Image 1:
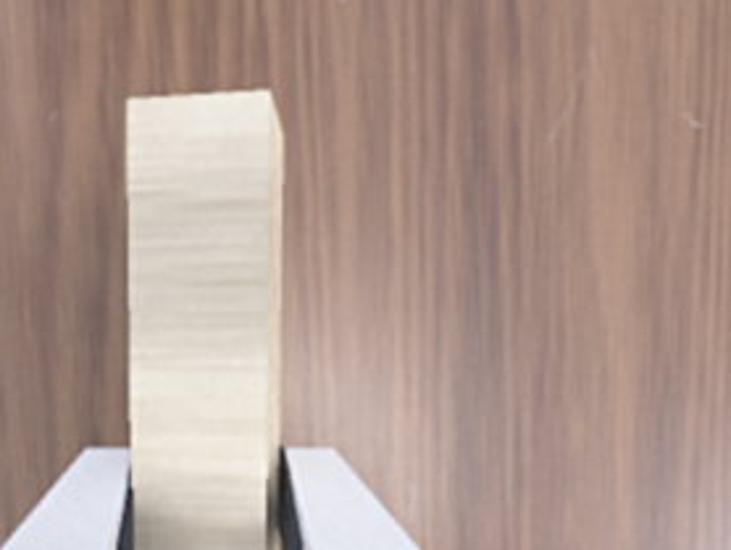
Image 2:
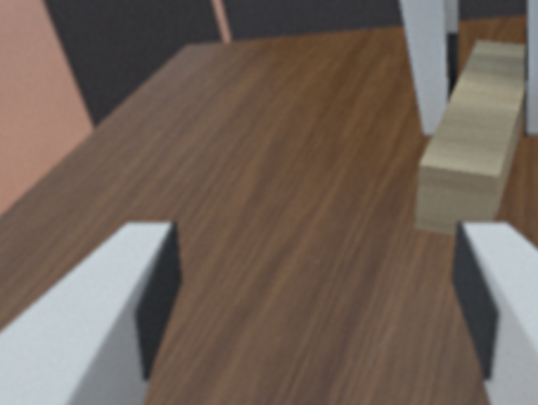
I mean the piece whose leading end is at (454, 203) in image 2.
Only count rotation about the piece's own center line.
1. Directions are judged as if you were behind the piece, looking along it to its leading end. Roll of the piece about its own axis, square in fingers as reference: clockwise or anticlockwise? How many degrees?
anticlockwise, 10°
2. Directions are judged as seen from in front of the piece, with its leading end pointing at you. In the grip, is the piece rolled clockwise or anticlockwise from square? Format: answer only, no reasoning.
clockwise
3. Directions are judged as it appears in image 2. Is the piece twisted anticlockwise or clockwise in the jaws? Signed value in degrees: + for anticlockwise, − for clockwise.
-10
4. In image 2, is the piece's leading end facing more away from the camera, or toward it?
toward
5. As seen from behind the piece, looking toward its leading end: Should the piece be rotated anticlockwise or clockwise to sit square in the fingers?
clockwise
